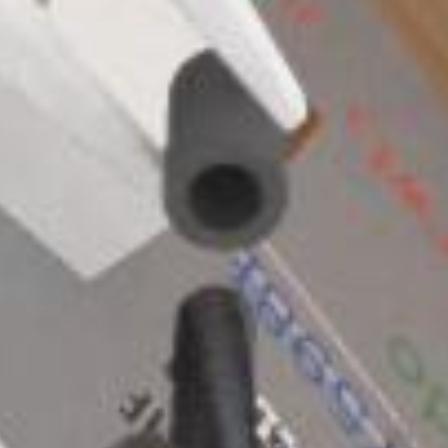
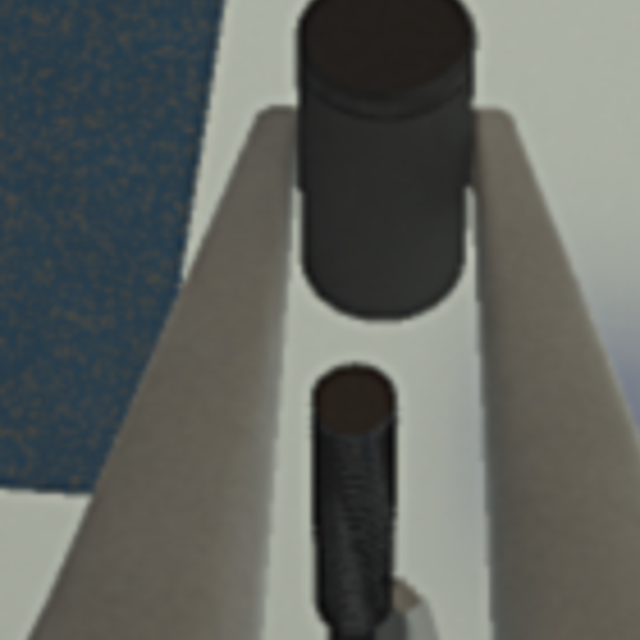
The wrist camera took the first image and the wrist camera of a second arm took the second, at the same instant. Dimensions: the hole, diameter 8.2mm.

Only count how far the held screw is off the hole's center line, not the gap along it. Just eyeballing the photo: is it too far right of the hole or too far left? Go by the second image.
It's too far left.
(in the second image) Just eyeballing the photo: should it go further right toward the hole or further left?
It should go further right.
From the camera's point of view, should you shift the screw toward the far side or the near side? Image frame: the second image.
The near side
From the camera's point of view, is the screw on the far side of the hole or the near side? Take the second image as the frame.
The far side
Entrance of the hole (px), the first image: (225, 197)
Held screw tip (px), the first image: (214, 317)
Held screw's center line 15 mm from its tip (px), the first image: (213, 400)
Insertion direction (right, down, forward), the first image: [0.01, -0.44, 0.90]
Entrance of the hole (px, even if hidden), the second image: (382, 256)
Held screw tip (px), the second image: (354, 397)
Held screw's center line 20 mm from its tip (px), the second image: (354, 526)
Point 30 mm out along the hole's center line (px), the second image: (379, 470)
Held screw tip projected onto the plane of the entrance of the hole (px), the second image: (354, 244)
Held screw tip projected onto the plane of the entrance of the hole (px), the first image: (216, 218)
